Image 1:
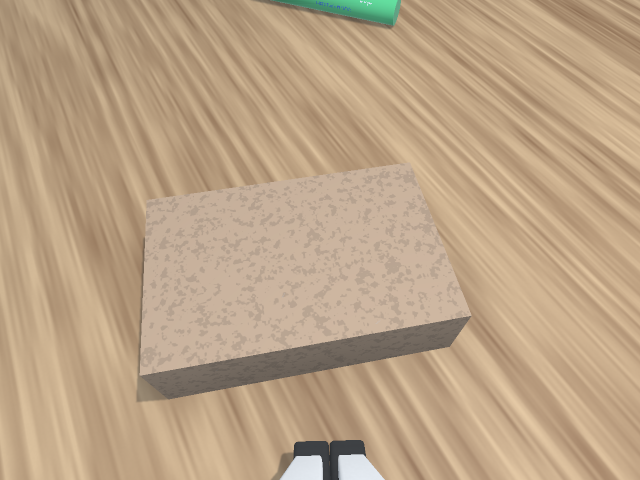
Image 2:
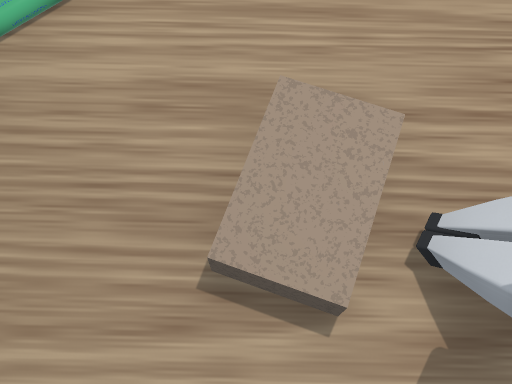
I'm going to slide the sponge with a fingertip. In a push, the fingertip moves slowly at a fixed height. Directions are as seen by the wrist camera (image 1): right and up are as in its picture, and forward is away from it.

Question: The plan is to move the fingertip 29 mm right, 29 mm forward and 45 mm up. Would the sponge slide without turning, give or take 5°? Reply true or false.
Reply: false

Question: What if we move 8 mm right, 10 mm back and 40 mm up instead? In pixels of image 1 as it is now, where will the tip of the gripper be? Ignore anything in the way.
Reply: [360, 336]
